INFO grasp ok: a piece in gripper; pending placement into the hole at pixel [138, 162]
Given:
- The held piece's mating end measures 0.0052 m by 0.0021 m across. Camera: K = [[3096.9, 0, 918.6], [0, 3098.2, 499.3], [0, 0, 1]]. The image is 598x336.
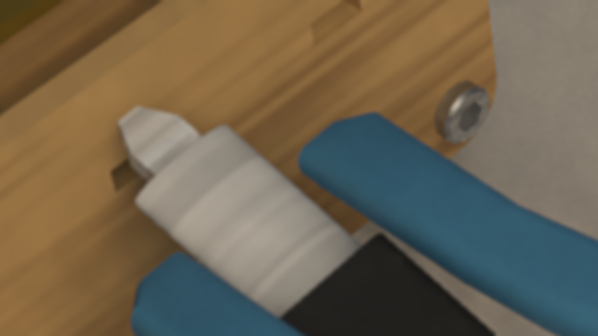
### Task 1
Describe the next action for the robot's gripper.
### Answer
Swing the piece's back end 7° toward the top of the picture and 16° nearer to the camera, pivoting on its tip. Turn it 3° clockwise, as seen from its back end. Move the piece 3 mm toward the bottom of the picture and 6 mm further from the camera. Then push it straight in.

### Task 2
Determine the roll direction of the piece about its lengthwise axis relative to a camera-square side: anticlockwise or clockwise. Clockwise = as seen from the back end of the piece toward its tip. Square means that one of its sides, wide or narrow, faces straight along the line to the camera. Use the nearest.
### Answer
Clockwise

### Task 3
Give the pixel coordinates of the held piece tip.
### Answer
(127, 116)

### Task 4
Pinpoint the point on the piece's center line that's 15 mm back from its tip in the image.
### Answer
(261, 236)

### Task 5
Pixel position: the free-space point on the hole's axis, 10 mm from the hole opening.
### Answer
(222, 220)

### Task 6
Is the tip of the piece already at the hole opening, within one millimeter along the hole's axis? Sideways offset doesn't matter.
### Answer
Yes

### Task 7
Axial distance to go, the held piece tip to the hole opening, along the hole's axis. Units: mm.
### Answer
1 mm

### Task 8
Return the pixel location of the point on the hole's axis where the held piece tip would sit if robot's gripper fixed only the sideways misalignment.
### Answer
(144, 166)

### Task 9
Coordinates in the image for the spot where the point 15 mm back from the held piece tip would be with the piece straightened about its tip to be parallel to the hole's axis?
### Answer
(256, 204)

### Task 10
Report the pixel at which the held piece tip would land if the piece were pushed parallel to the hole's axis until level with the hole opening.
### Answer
(122, 112)
